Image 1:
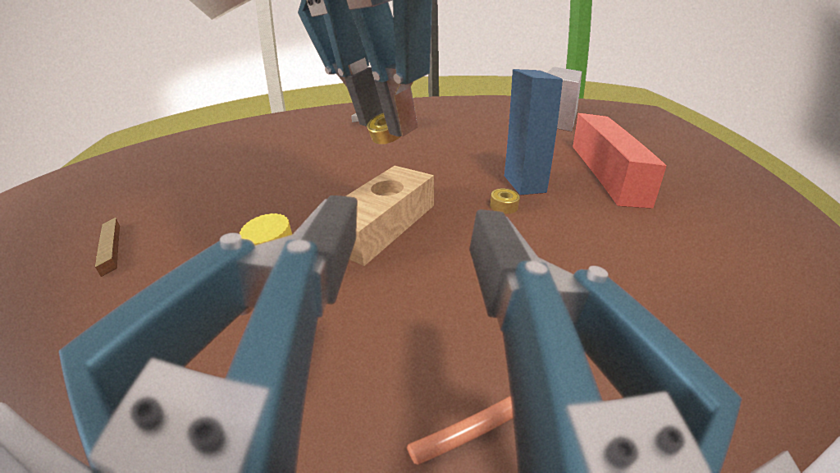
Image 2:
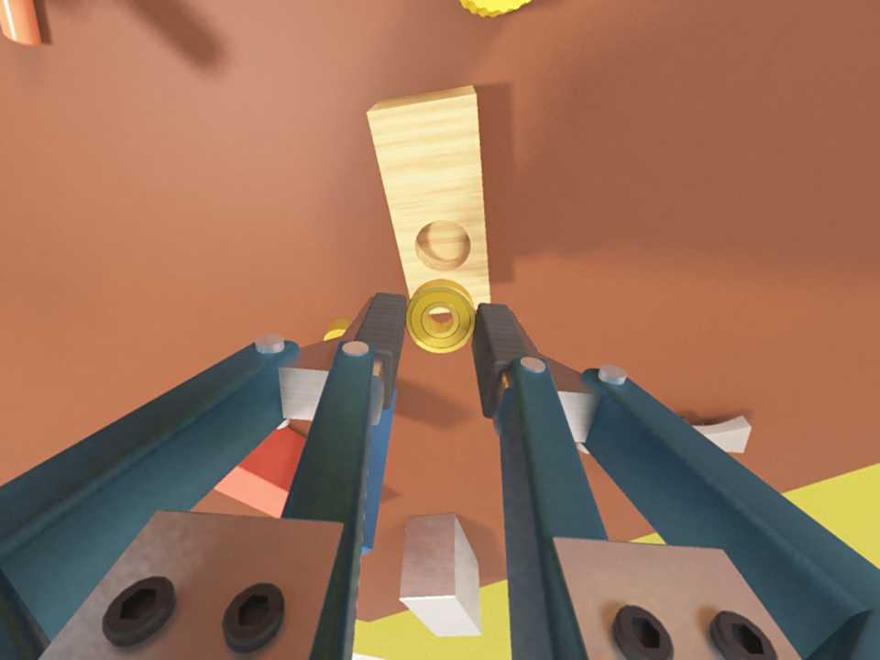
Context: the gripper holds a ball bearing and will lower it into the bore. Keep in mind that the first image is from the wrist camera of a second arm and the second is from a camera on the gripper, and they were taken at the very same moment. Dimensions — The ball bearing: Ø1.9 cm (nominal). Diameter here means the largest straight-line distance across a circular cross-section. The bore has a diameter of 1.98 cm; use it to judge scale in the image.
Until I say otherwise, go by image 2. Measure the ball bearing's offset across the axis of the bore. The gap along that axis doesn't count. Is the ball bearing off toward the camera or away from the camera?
away from the camera

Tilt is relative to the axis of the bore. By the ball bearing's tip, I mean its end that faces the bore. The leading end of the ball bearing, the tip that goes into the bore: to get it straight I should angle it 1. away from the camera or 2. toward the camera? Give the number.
2
